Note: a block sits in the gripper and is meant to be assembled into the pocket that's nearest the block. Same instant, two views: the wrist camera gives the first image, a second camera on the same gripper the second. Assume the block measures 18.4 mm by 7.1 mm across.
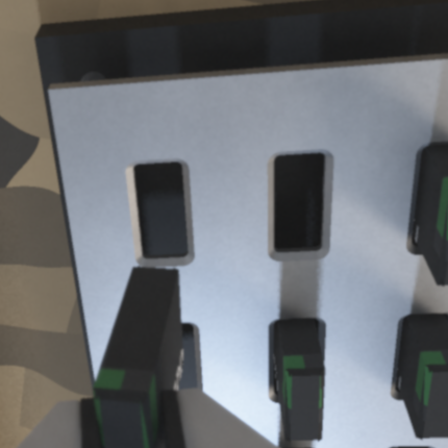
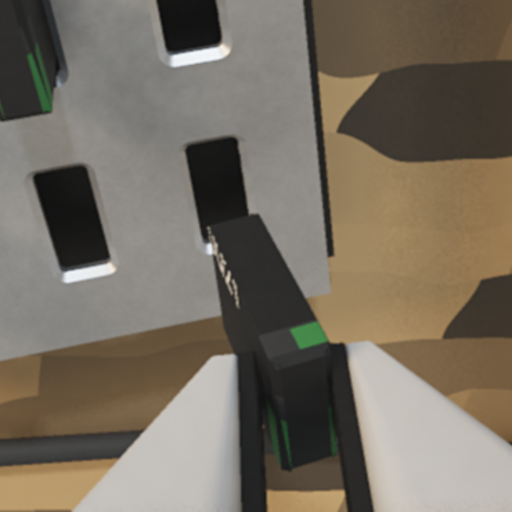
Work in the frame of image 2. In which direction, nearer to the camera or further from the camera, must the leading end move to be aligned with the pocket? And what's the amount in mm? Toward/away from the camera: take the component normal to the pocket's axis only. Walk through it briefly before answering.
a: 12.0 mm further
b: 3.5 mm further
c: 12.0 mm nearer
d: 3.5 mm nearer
Image 2: leading end at [238, 269], pocket at [220, 196]
Image 1: leading end at [159, 312], pocket at [161, 215]
Let g be the gap along the axis, d the offset away from image 2's camera, and s the offset to the right in image 2
s ≈ 0.2 mm
In image 2 it looks 10.4 mm out along the axis: 0.56 g + 0.83 d = 10.4
In image 1 it looks 15.1 mm out along the axis: 0.51 g - 0.85 d + 0.14 s = 15.1
Solving: g = 23.7 mm, d = -3.5 mm
Answer: b
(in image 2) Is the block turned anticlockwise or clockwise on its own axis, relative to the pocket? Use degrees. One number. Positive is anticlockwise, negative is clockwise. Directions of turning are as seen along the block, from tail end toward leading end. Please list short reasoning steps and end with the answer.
Across its leading end, its midline runs from [217, 274] to [260, 263]
Matched to the pocket, that would run from [217, 275] to [260, 262]
So it's rolled about 1° clockwise
Answer: -1
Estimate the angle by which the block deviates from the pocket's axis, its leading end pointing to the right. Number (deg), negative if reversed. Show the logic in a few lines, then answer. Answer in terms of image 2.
Leading end at [238, 269]
20 mm back along its center line: [284, 366]
If it were straight, that would be at [263, 371]
The difference has a component of 22.1 px to the right
At about 8.35 px/mm, that's 22.1 / 8.35 = 2.6 mm
Its tail end leans asin(2.6 / 20) = 7° that way, so its leading end points to the left
Answer: -7
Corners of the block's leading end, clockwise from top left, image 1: [136, 265], [177, 267], [181, 357], [143, 354]
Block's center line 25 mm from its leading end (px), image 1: [129, 431]
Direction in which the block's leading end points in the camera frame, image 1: [0.21, -0.53, 0.82]
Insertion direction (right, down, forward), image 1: [0.08, -0.53, 0.84]
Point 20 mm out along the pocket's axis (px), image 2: [238, 271]
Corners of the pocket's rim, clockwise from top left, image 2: [184, 149], [238, 139], [253, 239], [203, 249]
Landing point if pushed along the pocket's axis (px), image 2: [217, 179]
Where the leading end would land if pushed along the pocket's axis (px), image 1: [162, 231]
